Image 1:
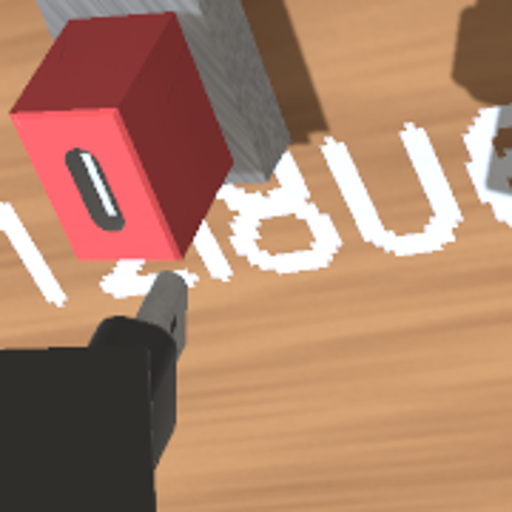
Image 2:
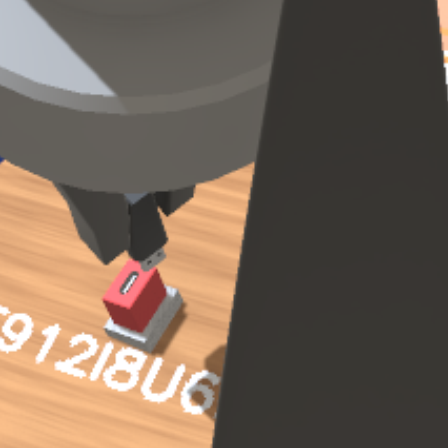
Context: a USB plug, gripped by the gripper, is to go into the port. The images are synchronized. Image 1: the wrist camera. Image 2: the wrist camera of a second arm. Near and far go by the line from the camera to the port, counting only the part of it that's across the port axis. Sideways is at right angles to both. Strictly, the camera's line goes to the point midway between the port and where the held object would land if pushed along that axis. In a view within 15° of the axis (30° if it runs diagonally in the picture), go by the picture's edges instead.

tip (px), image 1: (172, 308)
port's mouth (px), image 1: (95, 190)
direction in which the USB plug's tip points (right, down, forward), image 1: [0.36, -0.71, 0.61]
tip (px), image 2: (154, 263)
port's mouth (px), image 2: (128, 282)
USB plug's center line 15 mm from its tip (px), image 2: (141, 229)
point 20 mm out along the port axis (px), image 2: (109, 240)
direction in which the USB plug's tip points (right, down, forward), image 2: [0.06, 0.75, 0.66]
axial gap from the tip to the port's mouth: 14.6 mm
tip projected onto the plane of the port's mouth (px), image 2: (167, 294)
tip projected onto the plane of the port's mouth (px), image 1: (238, 182)
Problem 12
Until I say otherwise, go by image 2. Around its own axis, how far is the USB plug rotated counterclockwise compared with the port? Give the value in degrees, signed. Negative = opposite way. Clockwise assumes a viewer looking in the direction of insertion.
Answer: -20
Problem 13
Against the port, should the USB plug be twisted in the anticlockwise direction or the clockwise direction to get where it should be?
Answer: anticlockwise
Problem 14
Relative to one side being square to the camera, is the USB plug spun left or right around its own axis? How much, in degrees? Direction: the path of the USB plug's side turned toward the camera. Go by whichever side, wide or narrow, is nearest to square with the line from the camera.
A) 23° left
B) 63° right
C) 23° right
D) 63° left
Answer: C
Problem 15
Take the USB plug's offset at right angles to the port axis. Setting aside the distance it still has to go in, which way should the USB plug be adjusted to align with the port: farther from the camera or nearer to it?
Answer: Farther
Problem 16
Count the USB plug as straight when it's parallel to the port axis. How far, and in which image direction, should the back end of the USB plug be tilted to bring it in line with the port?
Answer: 2° to the left
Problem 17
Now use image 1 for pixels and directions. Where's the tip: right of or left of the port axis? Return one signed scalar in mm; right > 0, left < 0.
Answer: +9.8
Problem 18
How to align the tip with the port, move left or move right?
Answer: left
